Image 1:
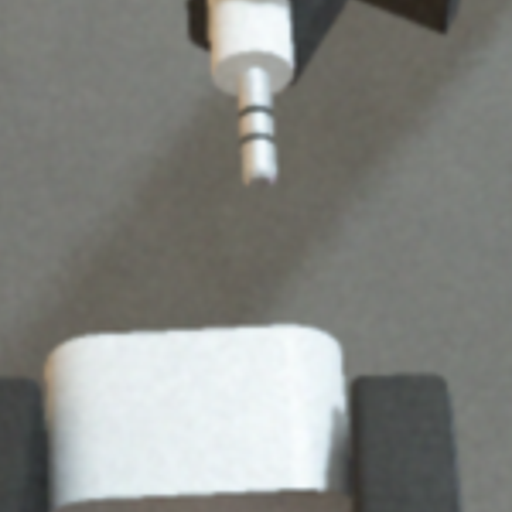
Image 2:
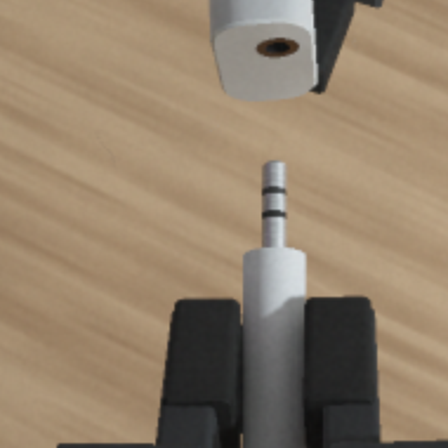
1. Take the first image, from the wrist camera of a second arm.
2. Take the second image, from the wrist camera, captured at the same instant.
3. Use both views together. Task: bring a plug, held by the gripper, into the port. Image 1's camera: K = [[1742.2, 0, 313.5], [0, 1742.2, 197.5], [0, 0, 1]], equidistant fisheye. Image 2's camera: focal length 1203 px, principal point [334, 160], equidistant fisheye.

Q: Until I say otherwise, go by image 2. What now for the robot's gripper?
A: Tilt the plug's tail end 4° right, pivoting on its tip. Shift the plug 1.7 mm right and 2.0 mm away from the camera. Then push it straight in.
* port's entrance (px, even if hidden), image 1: [250, 349]
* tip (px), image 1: [260, 182]
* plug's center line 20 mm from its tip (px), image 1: [250, 30]
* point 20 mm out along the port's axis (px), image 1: [239, 172]
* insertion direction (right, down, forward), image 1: [0.07, 0.88, -0.47]
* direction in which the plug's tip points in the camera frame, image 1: [0.07, 0.85, -0.52]
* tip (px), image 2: [274, 163]
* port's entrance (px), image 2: [277, 47]
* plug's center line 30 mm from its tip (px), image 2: [274, 367]
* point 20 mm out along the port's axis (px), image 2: [286, 170]
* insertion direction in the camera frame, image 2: [-0.08, -0.93, 0.35]
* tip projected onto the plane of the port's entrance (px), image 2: [266, 42]
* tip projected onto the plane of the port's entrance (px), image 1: [270, 354]

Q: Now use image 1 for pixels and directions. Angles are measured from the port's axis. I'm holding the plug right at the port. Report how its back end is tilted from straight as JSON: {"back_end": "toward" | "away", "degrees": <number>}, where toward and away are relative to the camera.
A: {"back_end": "away", "degrees": 4}
